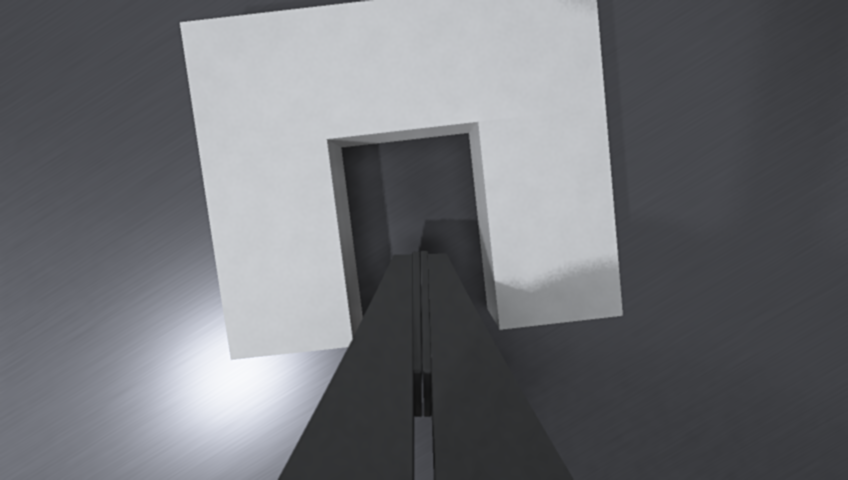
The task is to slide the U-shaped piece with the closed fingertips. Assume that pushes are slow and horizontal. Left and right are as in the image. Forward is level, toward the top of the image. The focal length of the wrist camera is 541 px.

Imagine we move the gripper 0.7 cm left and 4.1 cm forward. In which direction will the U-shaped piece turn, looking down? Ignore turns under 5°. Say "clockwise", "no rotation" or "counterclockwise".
no rotation

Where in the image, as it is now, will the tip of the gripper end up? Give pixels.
[389, 78]

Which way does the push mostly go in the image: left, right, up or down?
up

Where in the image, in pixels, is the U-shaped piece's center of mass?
[406, 156]

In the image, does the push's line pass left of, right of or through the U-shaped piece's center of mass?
Through it

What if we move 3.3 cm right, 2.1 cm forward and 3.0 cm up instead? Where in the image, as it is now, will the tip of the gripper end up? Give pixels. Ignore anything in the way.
[625, 173]

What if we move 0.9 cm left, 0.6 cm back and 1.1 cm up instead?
[376, 314]

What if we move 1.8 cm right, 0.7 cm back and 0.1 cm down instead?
[502, 302]
